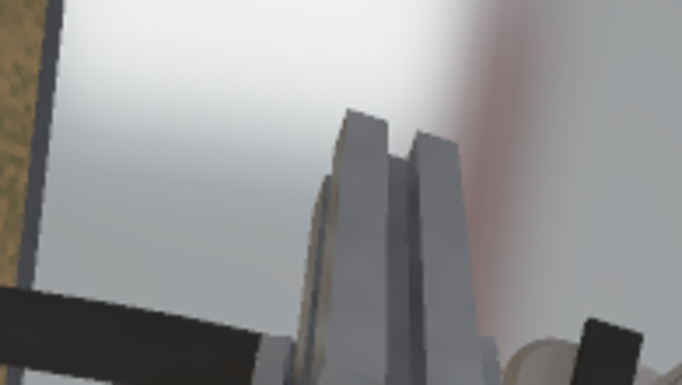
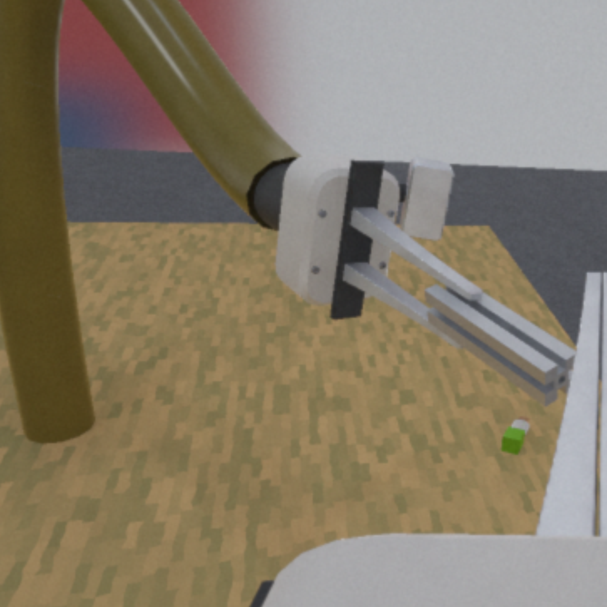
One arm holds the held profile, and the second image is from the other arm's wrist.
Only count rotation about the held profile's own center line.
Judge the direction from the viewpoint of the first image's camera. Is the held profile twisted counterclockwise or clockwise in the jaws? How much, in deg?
18 degrees clockwise

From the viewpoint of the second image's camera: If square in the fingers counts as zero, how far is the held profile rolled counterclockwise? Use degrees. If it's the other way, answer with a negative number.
18

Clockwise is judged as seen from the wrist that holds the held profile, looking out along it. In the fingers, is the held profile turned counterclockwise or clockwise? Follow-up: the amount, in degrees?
18 degrees clockwise

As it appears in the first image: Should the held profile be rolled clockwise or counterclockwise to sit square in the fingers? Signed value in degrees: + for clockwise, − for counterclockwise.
-18
